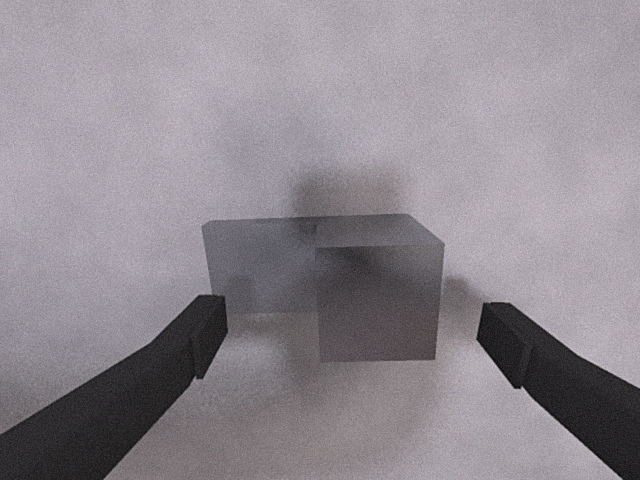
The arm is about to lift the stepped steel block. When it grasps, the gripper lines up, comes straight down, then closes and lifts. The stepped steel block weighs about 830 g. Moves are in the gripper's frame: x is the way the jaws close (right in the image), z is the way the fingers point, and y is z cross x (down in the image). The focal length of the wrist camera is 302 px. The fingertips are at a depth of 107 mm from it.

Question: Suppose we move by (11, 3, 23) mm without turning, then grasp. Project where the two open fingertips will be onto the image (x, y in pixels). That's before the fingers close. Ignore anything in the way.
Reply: (269, 292) and (477, 298)

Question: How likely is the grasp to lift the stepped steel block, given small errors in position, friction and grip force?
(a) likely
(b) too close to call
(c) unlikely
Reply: a

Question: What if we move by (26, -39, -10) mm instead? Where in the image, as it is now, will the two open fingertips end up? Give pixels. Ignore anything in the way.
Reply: (295, 214) and (612, 221)

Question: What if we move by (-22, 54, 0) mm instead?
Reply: (184, 429) and (401, 436)
